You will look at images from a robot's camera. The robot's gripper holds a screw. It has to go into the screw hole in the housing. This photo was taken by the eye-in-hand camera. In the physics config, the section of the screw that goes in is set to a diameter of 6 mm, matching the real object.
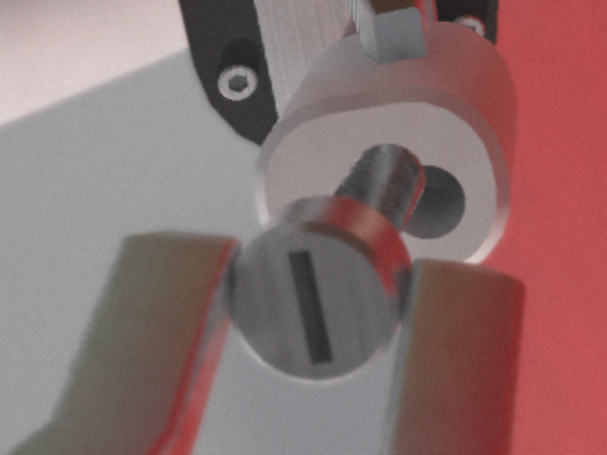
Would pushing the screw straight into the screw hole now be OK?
No. Swing the screw's back end 4.8 degrees to the right and 2.5 degrees toward the viewer, pivoting on its tip. Shift the screw 0.4 cm to the right and 0.5 cm away from the viewer. Then push it straight in.
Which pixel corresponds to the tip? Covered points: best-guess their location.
[389, 177]
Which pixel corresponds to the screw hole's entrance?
[426, 202]
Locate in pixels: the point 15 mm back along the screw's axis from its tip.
[348, 244]
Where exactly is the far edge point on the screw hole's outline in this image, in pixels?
[416, 237]
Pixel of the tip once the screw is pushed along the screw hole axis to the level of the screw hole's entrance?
[402, 139]
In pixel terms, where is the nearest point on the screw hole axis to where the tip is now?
[416, 244]
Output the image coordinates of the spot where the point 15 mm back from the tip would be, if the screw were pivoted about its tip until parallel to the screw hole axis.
[368, 241]
